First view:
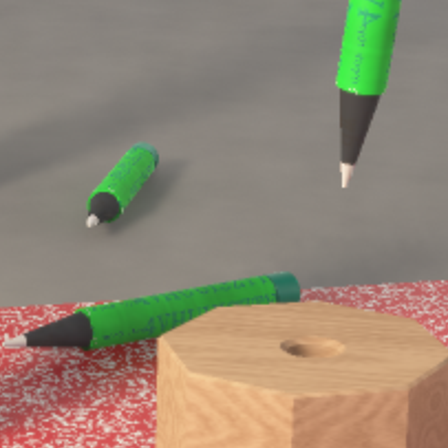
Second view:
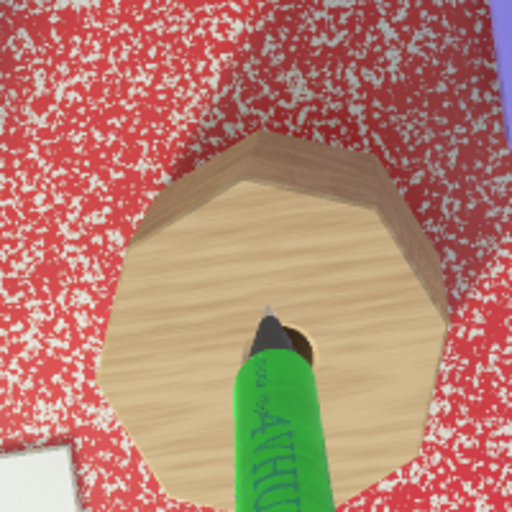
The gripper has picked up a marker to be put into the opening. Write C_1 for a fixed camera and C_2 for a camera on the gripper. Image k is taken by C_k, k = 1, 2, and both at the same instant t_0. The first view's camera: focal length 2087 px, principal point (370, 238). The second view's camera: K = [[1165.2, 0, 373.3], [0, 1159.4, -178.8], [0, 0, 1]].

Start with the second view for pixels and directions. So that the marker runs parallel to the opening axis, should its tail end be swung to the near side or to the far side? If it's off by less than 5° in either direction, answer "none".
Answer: none
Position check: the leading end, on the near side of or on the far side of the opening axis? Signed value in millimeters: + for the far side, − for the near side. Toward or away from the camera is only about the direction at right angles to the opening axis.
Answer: -26.3
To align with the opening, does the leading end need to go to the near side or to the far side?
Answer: Far side
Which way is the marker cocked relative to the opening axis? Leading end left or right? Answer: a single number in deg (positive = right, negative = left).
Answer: -8
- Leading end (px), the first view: (344, 187)
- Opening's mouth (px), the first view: (312, 347)
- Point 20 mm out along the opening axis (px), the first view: (315, 272)
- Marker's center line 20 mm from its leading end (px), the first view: (356, 115)
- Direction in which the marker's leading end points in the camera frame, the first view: [-0.16, 0.93, 0.34]
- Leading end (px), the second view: (268, 308)
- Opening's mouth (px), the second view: (280, 361)
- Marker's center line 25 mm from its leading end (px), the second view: (274, 379)
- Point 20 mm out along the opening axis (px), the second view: (272, 408)
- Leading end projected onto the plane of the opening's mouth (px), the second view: (283, 237)
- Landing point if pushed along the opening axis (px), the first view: (338, 317)
